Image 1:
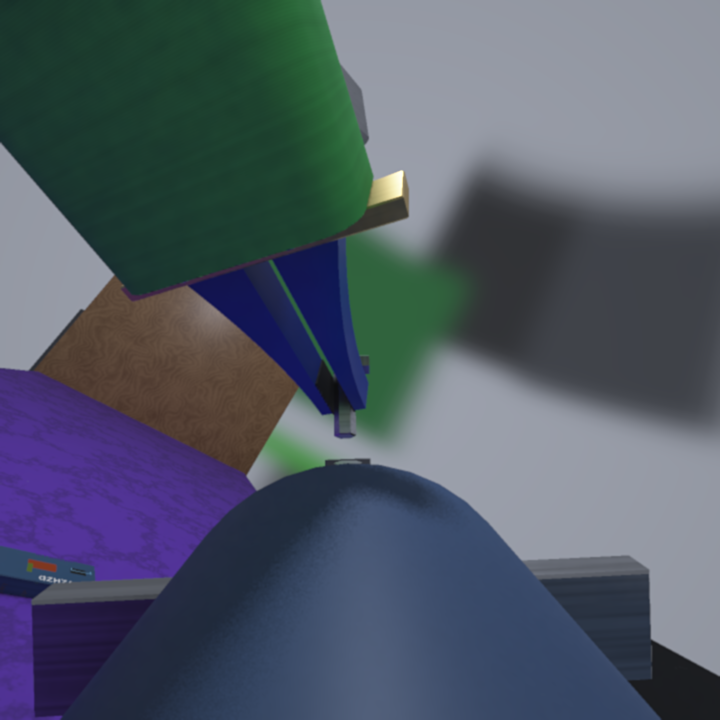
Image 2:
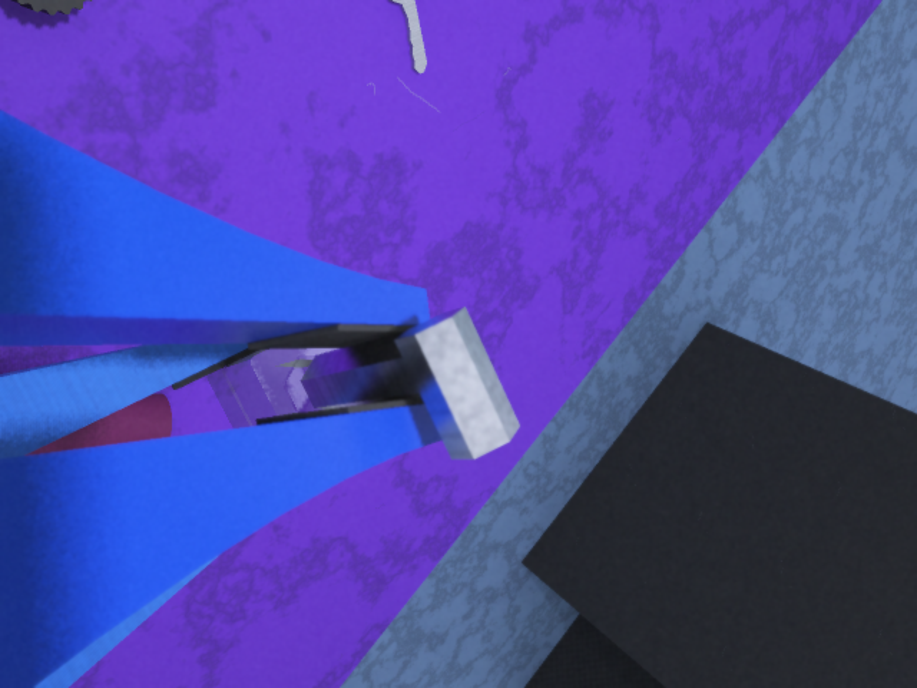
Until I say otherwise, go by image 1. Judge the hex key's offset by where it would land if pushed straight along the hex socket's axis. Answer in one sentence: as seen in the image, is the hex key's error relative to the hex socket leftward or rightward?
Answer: Its error is leftward.
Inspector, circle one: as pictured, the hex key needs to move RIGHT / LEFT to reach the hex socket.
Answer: Right
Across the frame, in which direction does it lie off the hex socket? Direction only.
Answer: left
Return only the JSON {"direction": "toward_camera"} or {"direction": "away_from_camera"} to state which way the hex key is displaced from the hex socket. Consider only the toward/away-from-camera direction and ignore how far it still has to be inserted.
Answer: {"direction": "toward_camera"}
